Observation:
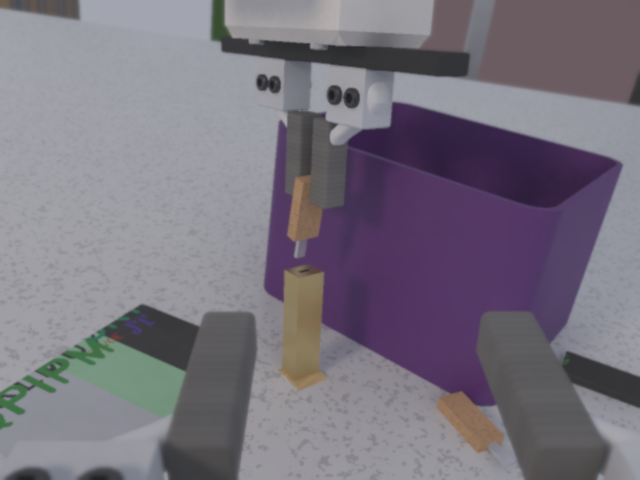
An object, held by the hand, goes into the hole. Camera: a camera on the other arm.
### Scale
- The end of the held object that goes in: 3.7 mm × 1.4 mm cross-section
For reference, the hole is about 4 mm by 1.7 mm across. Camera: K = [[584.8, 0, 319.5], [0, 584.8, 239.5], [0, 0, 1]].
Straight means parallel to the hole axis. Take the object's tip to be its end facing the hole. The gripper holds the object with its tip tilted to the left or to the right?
The tip is tilted to the left.

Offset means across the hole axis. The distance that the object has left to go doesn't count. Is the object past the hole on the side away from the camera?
Yes

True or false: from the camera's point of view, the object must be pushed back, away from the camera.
False

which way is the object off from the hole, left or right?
left

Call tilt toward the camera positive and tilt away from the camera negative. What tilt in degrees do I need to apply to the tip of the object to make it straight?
+12°

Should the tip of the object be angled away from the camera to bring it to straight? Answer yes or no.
no

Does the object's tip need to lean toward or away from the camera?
It needs to lean toward the camera.
